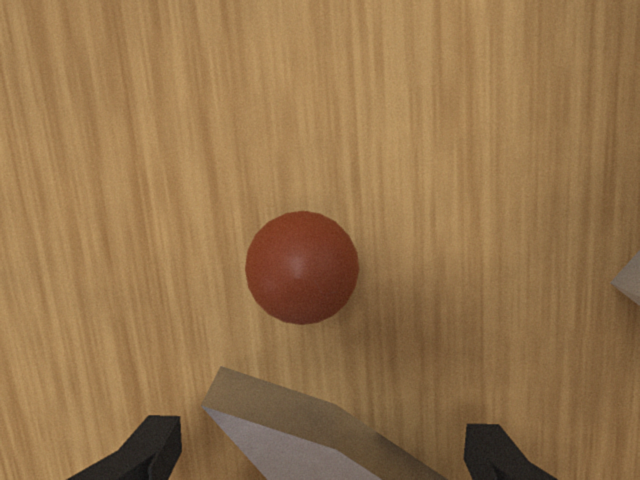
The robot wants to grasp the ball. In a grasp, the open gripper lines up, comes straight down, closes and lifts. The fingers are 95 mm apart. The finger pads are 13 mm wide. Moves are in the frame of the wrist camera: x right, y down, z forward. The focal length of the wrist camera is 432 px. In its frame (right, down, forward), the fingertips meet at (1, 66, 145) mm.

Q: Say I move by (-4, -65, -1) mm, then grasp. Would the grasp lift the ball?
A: Yes.

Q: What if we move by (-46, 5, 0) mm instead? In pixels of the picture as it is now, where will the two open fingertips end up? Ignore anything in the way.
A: (44, 448) and (326, 456)

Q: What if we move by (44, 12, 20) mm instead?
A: (312, 440) and (562, 447)

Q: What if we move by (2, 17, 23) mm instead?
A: (205, 451) and (449, 457)
